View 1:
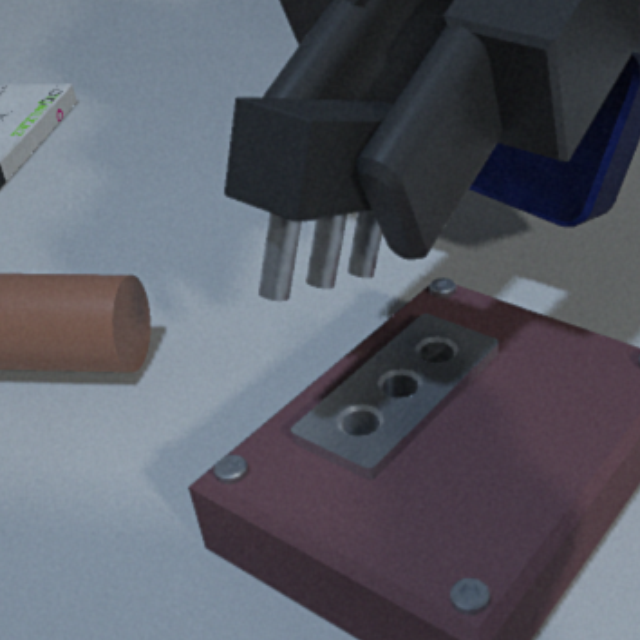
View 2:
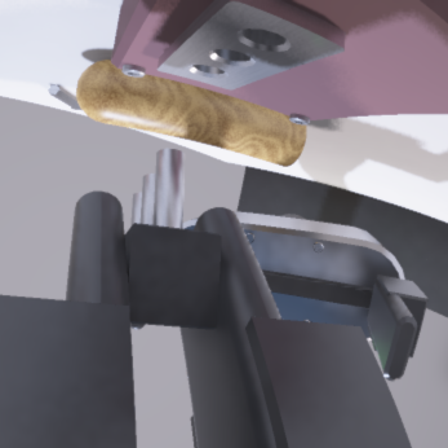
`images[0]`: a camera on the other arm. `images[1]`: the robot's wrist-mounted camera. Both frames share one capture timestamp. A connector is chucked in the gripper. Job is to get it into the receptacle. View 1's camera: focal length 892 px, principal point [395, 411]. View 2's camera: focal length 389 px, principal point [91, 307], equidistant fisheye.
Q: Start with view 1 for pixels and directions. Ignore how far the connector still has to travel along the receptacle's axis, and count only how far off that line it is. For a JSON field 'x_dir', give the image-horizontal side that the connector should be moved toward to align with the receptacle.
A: right
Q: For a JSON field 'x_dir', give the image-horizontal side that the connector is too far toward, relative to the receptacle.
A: left
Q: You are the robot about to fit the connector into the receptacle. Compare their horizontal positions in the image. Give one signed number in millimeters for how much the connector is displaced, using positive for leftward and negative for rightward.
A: +12.2 mm
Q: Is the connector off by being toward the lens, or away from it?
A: Toward the lens, 2.6 mm.
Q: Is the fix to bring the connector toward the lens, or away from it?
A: Away from the lens, 2.6 mm.
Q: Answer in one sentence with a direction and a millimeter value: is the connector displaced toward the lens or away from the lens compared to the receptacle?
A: It is displaced 2.6 mm toward the lens.
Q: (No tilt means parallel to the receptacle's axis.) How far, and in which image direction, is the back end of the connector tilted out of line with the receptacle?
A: 15° to the right
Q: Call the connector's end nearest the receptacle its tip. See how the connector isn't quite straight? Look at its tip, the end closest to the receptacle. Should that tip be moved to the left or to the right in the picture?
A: Right
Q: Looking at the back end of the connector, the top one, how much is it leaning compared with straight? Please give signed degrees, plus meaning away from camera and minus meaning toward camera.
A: +15°
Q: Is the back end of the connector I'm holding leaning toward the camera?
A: No.
